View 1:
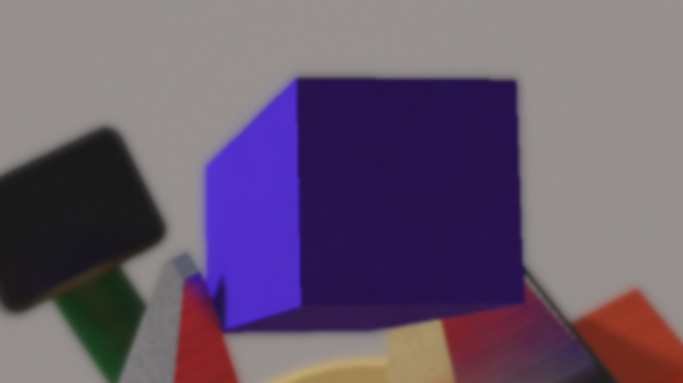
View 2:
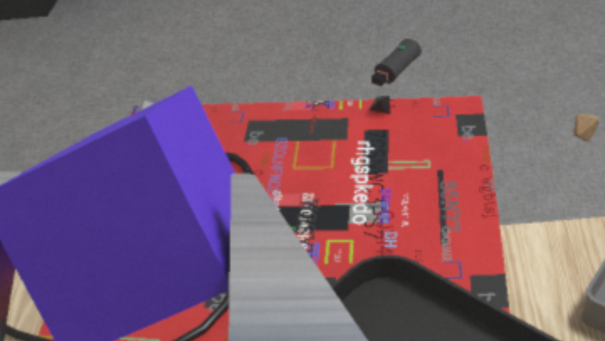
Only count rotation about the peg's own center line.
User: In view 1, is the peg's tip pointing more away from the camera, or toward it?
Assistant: toward

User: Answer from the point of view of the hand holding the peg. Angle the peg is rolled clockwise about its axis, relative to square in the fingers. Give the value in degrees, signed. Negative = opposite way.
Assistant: -26

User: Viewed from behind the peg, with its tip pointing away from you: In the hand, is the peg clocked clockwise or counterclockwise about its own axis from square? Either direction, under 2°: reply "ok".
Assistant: counterclockwise

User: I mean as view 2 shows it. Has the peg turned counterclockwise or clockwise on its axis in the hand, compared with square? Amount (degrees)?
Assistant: 26° counterclockwise

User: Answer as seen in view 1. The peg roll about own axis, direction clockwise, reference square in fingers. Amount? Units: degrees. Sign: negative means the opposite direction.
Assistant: 26
